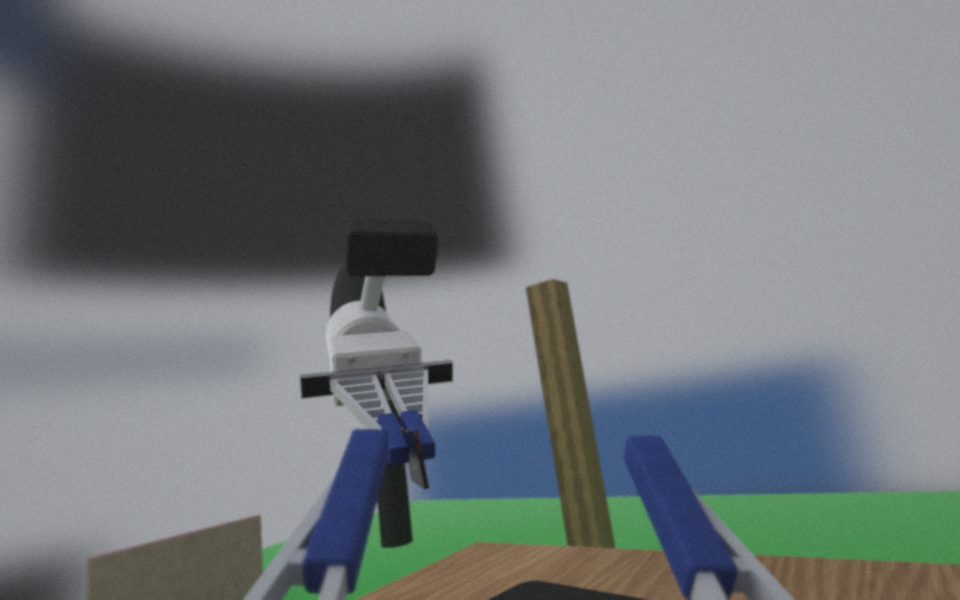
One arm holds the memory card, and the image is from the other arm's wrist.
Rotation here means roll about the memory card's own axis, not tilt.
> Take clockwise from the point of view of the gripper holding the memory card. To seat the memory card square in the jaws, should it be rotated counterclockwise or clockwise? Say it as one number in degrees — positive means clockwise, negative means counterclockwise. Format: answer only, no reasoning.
-6
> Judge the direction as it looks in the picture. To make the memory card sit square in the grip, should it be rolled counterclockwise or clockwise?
Clockwise
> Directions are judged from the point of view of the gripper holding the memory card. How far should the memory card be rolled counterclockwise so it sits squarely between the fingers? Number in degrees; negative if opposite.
+6
